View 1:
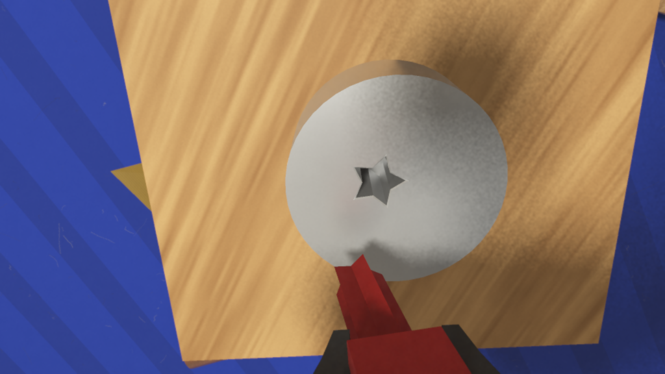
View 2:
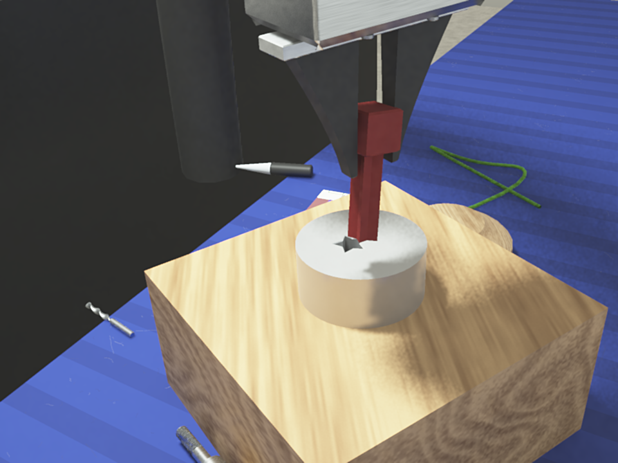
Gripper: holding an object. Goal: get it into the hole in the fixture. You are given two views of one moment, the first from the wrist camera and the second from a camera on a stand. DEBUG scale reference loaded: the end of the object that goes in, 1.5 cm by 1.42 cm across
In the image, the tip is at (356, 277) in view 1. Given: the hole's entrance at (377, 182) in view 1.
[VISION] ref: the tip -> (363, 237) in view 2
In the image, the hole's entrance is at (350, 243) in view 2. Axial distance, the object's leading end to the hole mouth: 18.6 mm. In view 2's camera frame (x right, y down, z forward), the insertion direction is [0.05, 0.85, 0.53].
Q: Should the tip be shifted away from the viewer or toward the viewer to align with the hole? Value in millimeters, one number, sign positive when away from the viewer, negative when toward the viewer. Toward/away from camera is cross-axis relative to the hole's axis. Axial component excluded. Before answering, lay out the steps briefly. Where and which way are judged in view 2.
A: View 2: tip at (363, 237), hole at (350, 243)
View 1: tip at (356, 277), hole at (377, 182)
Let g be the gap along the axis, d the offset away from view 2's camera, and s the offset to the right in view 2
s ≈ 6.9 mm
In view 2 it looks 2.9 mm out along the axis: 0.84 g + 0.54 d - 0.01 s = 2.9
In view 1 it looks 26.2 mm out along the axis: 0.38 g - 0.62 d + 0.68 s = 26.2
Solving: g = 18.5 mm, d = -23.3 mm
Answer: 23.3
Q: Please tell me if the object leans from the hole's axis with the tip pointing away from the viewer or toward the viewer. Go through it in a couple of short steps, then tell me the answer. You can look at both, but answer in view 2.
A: If it were straight, the object would be seen about 58° from end-on
It's seen about 67° from end-on
Its rear end leans 67 - 58 = 9° away from the viewer, so its tip points toward the viewer
Answer: toward
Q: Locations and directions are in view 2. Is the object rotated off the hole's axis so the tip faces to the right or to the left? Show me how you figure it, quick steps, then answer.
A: Tip at (363, 237)
50 mm back along its center line: (369, 137)
If it were straight, that would be at (362, 142)
The difference has a component of 7.3 px to the right
At about 2.21 px/mm, that's 7.3 / 2.21 = 3.3 mm
Its rear end leans asin(3.3 / 50) = 4° that way, so its tip points to the left
Answer: left
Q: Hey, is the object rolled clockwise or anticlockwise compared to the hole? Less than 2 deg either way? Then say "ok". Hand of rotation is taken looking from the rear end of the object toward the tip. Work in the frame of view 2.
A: ok
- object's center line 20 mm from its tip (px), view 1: (370, 312)
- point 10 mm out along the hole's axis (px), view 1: (380, 194)
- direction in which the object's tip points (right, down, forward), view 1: [-0.14, -0.28, 0.95]
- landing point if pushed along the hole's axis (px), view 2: (363, 268)
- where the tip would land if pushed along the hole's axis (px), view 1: (353, 247)
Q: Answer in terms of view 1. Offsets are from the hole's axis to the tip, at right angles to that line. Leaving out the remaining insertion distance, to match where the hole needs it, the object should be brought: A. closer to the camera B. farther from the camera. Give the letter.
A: A
